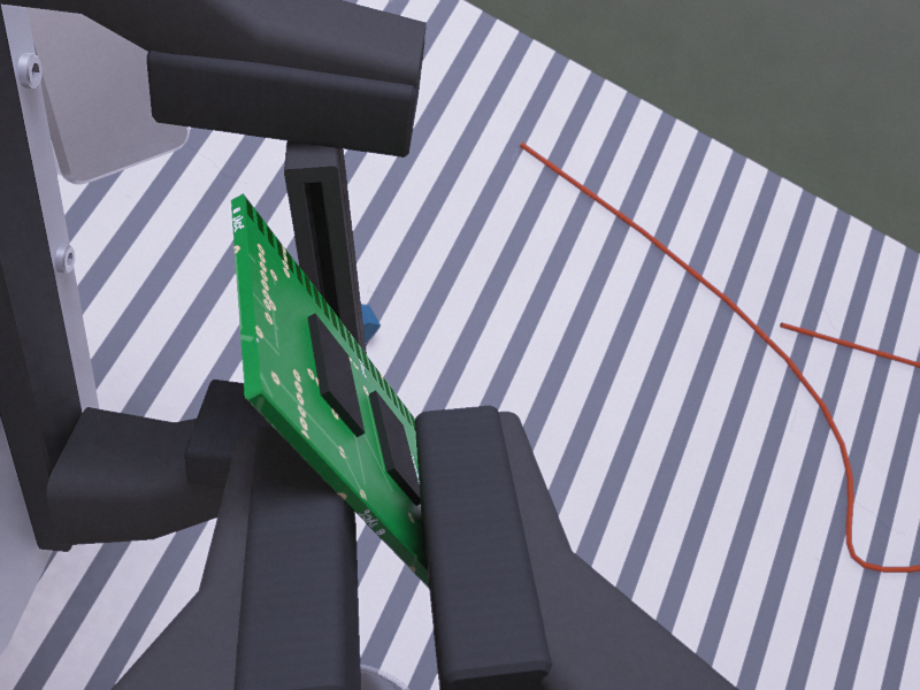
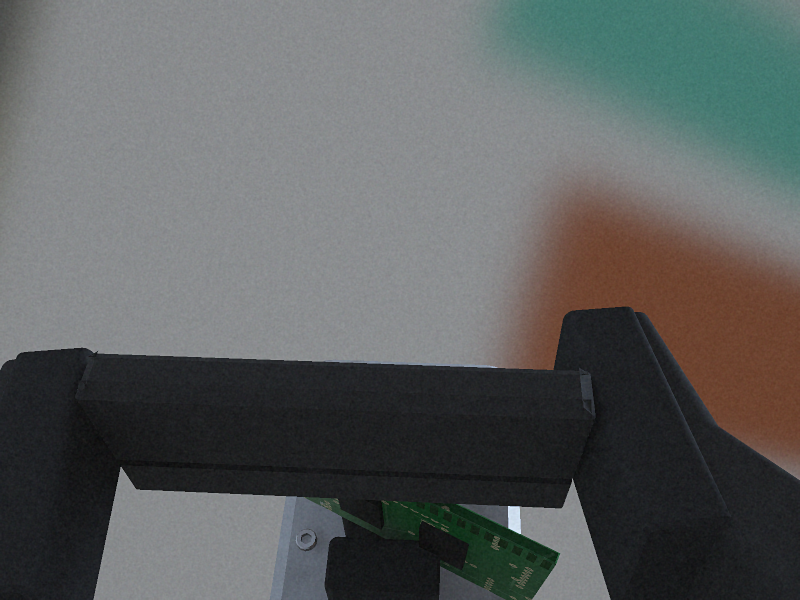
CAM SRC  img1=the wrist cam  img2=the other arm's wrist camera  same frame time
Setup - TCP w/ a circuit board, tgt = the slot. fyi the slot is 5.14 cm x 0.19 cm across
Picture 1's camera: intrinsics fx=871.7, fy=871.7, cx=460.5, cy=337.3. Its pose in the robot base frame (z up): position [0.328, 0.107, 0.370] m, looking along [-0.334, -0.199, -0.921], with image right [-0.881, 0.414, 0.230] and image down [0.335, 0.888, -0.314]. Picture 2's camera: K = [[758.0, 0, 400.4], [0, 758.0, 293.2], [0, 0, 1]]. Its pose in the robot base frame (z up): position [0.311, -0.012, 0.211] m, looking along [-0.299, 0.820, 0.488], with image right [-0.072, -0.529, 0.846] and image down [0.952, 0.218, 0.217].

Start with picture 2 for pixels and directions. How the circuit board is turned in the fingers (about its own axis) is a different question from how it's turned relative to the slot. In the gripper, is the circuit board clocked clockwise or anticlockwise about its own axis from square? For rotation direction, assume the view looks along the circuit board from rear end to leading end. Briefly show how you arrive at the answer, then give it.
Across its leading end, its midline runs from (226, 398) to (553, 556)
Square in the fingers, that would run from (199, 464) to (565, 481)
So it's rolled about 23° anticlockwise
Answer: Anticlockwise
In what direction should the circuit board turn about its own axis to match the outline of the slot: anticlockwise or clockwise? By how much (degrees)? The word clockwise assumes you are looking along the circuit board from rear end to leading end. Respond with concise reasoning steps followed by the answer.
Across its leading end, its midline runs from (226, 398) to (553, 556)
Matched to the slot, that would run from (198, 464) to (565, 481)
So it's rolled about 23° anticlockwise
Answer: 23 degrees clockwise
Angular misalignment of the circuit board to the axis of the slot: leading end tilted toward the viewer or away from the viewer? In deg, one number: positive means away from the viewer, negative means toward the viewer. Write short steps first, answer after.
Leading end at (380, 472)
30 mm back along its center line: (387, 531)
If it were straight, that would be at (387, 553)
The difference has a component of 20.6 px away from the viewer
At about 5.85 px/mm, that's 20.6 / 5.85 = 3.5 mm
Its rear end leans asin(3.5 / 30) = 7° that way, so its leading end points toward the viewer
Answer: -7
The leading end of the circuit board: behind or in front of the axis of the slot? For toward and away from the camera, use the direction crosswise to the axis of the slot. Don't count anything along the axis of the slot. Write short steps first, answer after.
Picture 2: leading end at (380, 472), slot at (348, 477)
Picture 1: leading end at (351, 344), slot at (337, 354)
Let g be the gap along the axis, d the offset away from picture 2's camera, and s the offset to the right in picture 2
s ≈ 4.3 mm
In picture 2 it looks 0.2 mm out along the axis: 0.44 g - 0.9 d + 0.04 s = 0.2
In picture 1 it looks -1.2 mm out along the axis: 0.65 g + 0.07 d - 0.76 s = -1.2
Solving: g = 3.0 mm, d = 1.4 mm
Answer: Behind
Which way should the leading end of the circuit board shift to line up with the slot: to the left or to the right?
Left
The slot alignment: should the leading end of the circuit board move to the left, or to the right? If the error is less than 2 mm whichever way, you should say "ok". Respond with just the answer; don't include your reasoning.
Left
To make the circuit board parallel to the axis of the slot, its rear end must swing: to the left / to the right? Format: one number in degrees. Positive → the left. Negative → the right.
1
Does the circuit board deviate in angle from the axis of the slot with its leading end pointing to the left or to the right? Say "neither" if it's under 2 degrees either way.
neither
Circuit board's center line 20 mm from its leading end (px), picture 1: (376, 459)
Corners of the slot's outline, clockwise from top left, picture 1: (304, 186), (321, 185), (361, 480), (348, 481)
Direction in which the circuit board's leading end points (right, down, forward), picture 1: [-0.23, -0.63, 0.74]
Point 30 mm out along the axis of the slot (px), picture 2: (361, 559)
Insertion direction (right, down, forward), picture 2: [-0.02, -0.63, -0.78]
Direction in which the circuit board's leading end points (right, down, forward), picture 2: [-0.01, -0.53, -0.85]
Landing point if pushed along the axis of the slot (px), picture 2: (379, 462)
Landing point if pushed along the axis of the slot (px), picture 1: (351, 329)
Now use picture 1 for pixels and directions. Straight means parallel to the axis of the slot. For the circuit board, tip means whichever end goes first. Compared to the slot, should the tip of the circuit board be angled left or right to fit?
Right.
